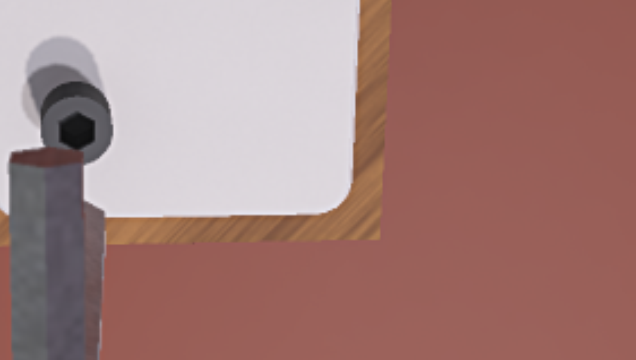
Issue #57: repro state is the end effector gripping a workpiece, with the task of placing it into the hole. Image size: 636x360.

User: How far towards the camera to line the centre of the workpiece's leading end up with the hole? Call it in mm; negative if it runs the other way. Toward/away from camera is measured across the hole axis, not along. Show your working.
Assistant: Tip at [85, 222], hole at [76, 131]
Gap along the axis ≈ 43.9 mm
Pushed straight in, it lands at [74, 91]
Its miss has a component of 40.1 px nearer to the camera
Scale that way ≈ 8.06 px/mm
Offset = 40.1 / 8.06 = 5.0 mm
Answer: -5.0

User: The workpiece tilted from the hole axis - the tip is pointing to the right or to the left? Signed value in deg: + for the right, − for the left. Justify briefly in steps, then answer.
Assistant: Tip at [85, 222]
30 mm back along its center line: [76, 329]
If it were straight, that would be at [96, 352]
The difference has a component of 18.0 px to the left
At about 12.39 px/mm, that's 18.0 / 12.39 = 1.5 mm
Its rear end leans asin(1.5 / 30) = 3° that way, so its tip points to the right
Answer: 3

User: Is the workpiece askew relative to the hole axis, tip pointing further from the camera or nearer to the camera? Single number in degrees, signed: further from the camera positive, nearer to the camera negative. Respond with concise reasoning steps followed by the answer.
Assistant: Tip at [85, 222]
30 mm back along its center line: [76, 329]
If it were straight, that would be at [96, 352]
The difference has a component of 23.7 px nearer to the camera
At about 11.32 px/mm, that's 23.7 / 11.32 = 2.1 mm
Its rear end leans asin(2.1 / 30) = 4° that way, so its tip points further from the camera
Answer: 4

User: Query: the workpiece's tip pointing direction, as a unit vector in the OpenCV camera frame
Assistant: [0.00, -0.27, 0.96]
